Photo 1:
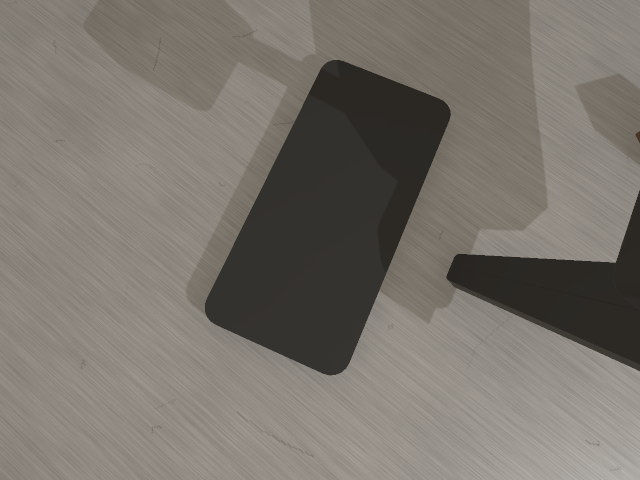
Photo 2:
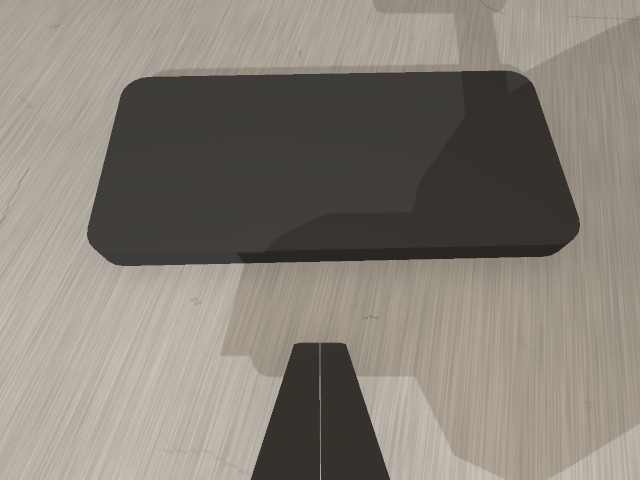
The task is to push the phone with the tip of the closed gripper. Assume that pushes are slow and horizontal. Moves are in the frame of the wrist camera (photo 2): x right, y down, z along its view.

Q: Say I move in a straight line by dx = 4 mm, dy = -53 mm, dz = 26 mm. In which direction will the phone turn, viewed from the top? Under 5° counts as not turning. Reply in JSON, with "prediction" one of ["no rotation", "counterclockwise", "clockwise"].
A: {"prediction": "no rotation"}
